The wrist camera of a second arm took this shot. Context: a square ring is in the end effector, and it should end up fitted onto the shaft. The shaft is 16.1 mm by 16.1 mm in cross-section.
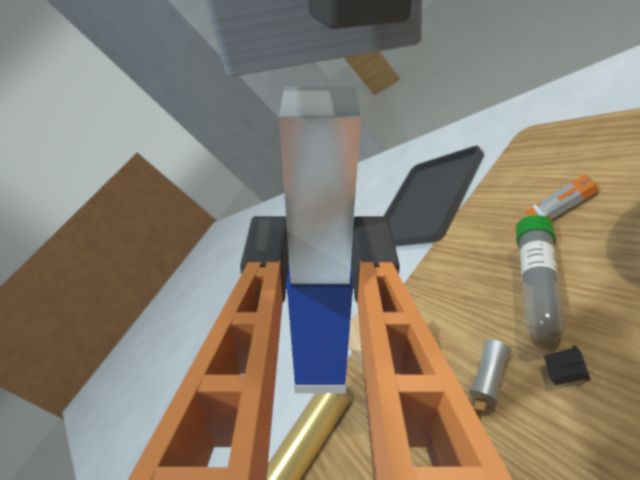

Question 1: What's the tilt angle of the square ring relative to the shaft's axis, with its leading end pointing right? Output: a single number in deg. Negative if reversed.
8
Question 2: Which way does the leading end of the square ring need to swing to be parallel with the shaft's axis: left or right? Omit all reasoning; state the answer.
left
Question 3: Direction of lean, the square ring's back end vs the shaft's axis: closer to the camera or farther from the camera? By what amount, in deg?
closer, 1°
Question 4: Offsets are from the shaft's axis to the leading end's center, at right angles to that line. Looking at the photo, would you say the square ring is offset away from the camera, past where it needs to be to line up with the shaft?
Yes
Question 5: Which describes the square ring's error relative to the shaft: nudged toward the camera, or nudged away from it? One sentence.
It's nudged away from the camera.
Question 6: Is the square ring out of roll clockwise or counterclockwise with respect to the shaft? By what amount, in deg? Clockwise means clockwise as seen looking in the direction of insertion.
counterclockwise, 3°
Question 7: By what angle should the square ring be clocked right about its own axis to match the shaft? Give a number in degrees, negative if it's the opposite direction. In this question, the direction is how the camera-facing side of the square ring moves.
-3
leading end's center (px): (317, 33)
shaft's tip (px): (319, 100)
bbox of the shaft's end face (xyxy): [278, 86, 361, 117]
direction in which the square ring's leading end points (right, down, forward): [0.14, 0.73, 0.67]
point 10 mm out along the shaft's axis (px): (319, 50)
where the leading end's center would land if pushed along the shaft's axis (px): (317, 91)
